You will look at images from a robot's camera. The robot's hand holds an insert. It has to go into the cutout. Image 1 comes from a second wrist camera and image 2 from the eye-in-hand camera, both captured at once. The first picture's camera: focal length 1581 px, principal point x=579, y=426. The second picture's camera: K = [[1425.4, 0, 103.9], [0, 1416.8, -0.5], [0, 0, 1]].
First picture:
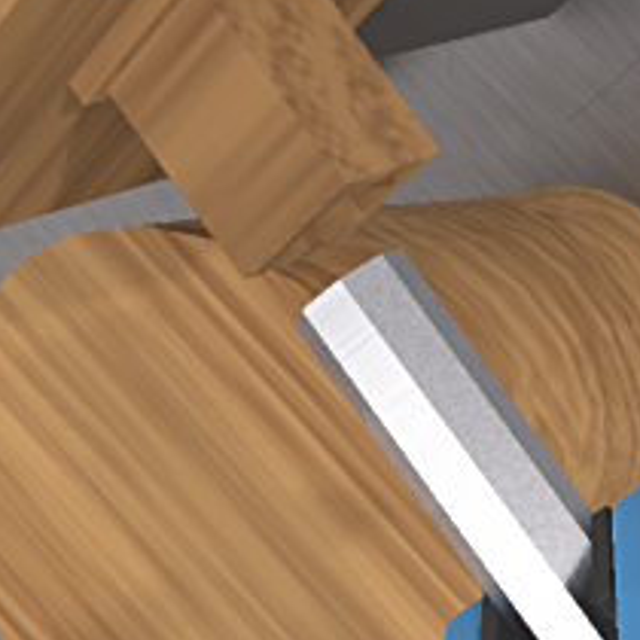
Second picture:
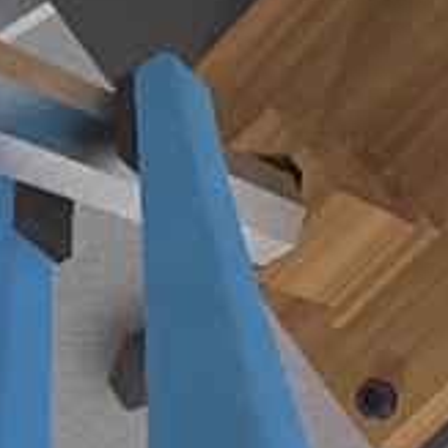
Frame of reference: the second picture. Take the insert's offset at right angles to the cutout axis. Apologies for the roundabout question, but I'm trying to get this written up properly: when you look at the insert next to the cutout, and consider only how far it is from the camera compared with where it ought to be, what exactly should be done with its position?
Move it farther from the camera
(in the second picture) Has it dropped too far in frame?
Yes
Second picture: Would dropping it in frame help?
No
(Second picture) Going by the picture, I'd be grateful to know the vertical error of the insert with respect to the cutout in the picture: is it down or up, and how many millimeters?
Down, 3 mm
